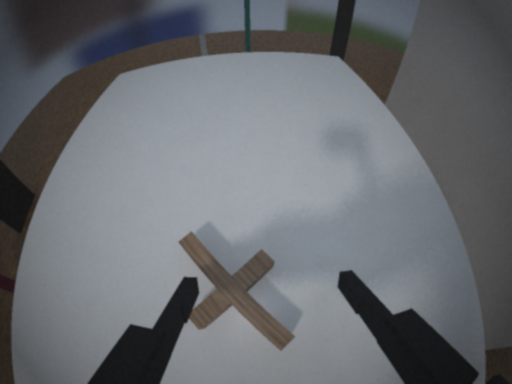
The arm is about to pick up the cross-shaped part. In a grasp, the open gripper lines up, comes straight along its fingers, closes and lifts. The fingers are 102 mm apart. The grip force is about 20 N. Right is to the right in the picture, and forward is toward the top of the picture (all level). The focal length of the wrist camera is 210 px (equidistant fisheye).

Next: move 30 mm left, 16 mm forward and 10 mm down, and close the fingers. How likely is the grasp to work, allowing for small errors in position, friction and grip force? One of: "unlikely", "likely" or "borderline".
borderline

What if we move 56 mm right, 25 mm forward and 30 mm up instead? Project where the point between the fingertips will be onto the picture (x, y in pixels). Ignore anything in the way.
[355, 235]

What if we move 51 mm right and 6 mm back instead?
[339, 288]

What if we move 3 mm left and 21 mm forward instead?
[265, 257]

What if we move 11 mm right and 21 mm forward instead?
[284, 256]
